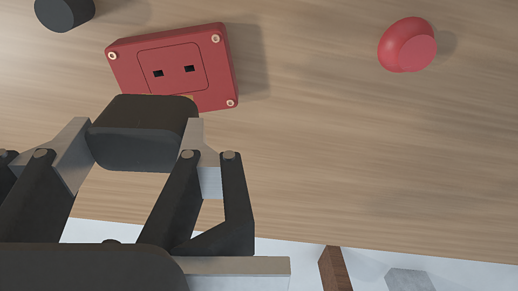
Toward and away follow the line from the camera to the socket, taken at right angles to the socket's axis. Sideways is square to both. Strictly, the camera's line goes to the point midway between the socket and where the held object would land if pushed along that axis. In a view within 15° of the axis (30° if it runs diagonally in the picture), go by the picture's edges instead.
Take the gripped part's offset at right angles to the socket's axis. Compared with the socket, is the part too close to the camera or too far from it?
Too close
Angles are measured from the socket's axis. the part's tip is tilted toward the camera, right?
yes
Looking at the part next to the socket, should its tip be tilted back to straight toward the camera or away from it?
Its tip should be tilted back away from the camera.
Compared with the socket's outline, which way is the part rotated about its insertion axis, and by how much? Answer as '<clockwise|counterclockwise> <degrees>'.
clockwise 9.2
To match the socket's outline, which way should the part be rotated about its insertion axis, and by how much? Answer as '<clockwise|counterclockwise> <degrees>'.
counterclockwise 9.2
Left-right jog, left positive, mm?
4.2 mm
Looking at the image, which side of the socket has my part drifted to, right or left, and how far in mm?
Right, 4.2 mm
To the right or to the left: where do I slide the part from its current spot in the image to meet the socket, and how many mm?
To the left, 4.2 mm
